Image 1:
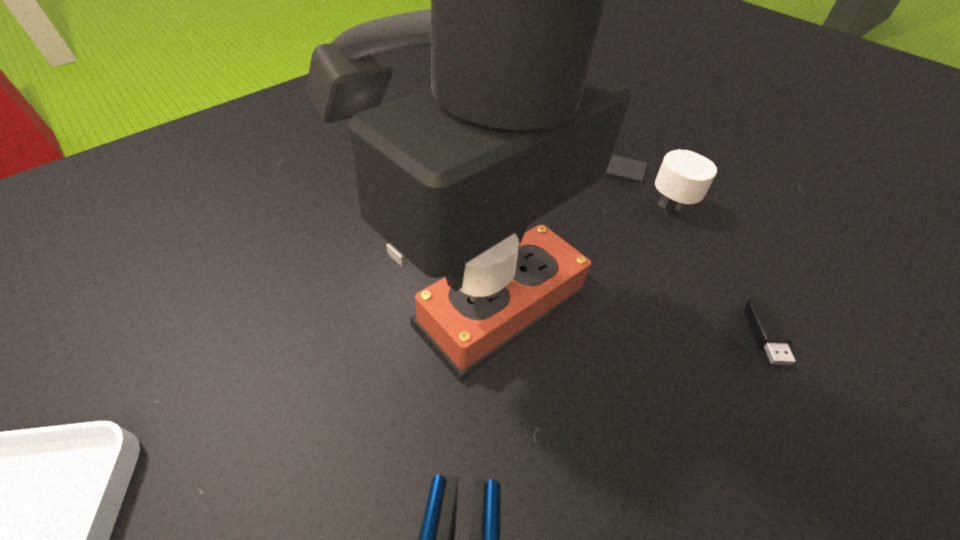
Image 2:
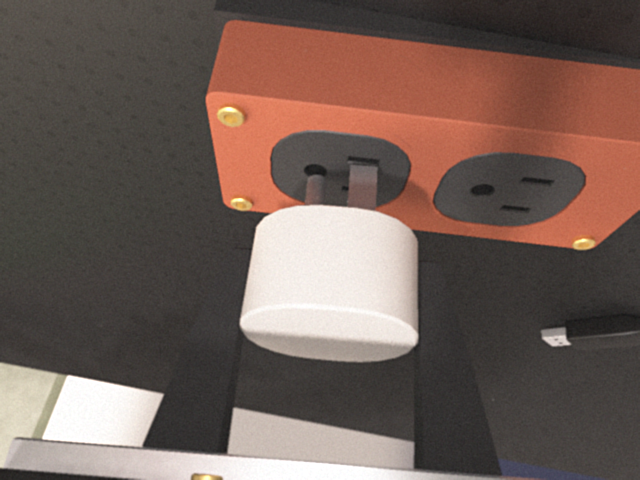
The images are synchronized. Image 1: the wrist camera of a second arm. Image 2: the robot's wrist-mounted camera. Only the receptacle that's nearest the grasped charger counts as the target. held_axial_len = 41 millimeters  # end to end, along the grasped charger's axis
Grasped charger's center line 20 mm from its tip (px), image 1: (483, 270)
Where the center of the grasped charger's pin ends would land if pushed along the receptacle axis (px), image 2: (341, 176)
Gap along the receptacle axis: 1.4 mm
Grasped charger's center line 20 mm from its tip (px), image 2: (335, 251)
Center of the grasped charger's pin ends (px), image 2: (341, 181)
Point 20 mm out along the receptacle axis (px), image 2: (332, 245)
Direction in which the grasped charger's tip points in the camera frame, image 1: [-0.04, 0.70, 0.71]
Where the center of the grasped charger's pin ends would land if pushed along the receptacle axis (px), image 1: (481, 295)

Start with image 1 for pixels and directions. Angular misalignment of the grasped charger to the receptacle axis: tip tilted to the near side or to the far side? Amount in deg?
Near side, 2°

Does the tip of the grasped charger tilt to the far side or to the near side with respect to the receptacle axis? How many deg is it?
Near side, 2°
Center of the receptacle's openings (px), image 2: (339, 174)

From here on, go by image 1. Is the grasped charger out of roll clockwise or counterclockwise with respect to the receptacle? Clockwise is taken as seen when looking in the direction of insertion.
Counterclockwise

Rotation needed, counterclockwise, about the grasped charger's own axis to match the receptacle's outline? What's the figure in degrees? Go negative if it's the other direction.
-4
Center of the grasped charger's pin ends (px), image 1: (481, 294)
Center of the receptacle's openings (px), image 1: (479, 295)
